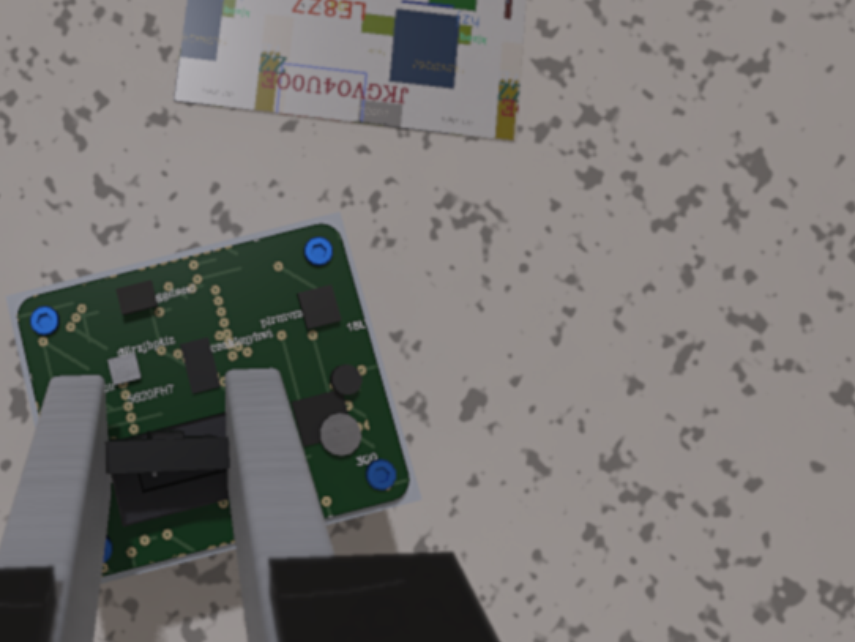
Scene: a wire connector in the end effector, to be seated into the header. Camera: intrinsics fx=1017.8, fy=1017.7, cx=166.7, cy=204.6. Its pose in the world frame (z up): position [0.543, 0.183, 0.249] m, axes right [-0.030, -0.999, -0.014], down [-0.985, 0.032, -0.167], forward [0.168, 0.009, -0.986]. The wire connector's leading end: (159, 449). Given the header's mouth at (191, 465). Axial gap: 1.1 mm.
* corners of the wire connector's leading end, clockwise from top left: (107, 438), (211, 434), (212, 459), (107, 464)

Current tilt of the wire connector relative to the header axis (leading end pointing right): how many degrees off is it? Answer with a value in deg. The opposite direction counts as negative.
-6

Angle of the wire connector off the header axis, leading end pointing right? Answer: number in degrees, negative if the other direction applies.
-6

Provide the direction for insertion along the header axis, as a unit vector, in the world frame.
[0.00, 0.00, -1.00]
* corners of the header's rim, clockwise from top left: (135, 464), (240, 437), (247, 466), (142, 493)

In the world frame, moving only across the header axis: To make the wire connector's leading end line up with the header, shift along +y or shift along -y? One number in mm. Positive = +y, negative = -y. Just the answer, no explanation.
-5.7
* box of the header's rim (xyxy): [135, 437, 247, 493]

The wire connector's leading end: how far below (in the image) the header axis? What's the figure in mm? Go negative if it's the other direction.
-2.9

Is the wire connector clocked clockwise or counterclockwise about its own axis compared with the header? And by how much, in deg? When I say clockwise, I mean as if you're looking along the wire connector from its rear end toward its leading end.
clockwise, 12°
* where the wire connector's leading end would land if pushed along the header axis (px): (159, 449)

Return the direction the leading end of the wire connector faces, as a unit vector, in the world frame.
[-0.01, 0.10, -0.99]

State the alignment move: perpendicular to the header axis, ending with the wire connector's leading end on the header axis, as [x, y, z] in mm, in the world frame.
[-3.1, -5.7, 0.0]
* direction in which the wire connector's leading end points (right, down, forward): [-0.08, 0.18, 0.98]
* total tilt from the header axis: 6°
